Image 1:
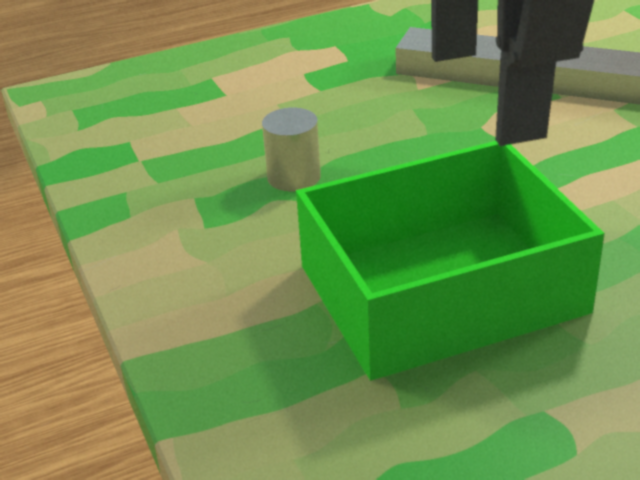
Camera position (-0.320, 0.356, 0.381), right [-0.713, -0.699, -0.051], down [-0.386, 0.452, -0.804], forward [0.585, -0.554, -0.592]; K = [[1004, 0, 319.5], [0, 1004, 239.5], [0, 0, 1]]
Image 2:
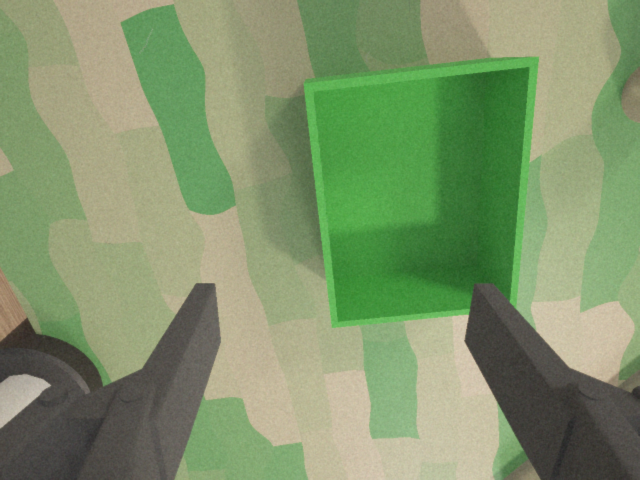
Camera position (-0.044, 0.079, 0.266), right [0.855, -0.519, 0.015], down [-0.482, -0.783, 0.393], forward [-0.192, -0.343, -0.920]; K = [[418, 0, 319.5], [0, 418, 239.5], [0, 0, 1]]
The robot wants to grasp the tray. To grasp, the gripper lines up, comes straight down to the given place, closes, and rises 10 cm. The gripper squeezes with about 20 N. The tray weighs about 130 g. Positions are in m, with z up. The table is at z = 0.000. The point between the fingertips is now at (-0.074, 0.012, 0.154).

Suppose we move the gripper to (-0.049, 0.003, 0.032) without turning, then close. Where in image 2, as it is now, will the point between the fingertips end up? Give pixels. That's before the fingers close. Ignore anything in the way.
(375, 188)

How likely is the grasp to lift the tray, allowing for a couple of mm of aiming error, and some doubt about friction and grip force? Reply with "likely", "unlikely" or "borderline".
likely
